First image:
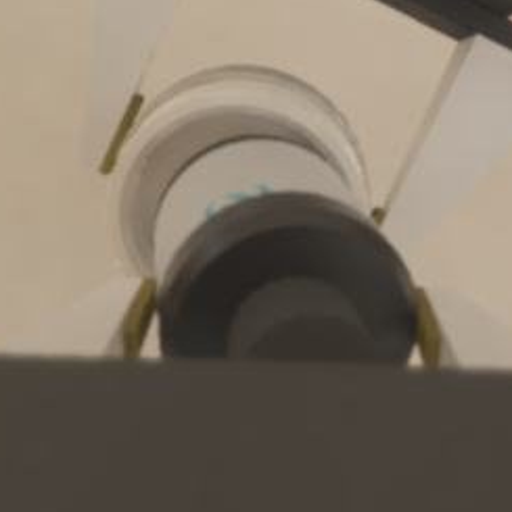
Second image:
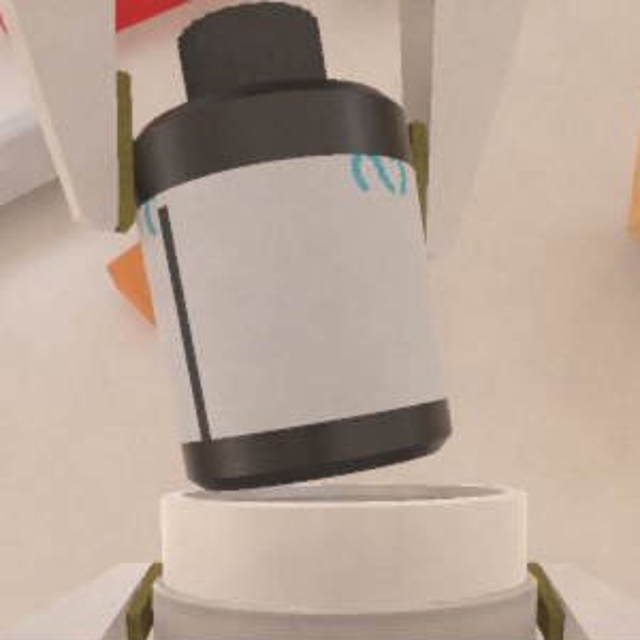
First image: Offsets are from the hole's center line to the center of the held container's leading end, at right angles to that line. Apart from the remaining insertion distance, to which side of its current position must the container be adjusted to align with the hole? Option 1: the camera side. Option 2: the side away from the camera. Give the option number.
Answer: 2
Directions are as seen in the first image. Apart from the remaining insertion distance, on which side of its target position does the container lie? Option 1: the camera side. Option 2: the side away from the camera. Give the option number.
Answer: 1
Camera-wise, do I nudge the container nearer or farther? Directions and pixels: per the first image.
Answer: farther
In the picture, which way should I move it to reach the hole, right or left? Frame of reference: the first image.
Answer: left
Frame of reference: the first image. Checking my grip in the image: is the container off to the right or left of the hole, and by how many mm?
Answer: Right, 3 mm
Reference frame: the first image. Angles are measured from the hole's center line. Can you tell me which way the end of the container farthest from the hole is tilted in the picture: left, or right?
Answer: Right
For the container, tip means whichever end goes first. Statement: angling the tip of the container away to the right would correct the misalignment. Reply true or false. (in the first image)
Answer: true
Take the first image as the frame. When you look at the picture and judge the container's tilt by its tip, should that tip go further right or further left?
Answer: The tip should go further right.
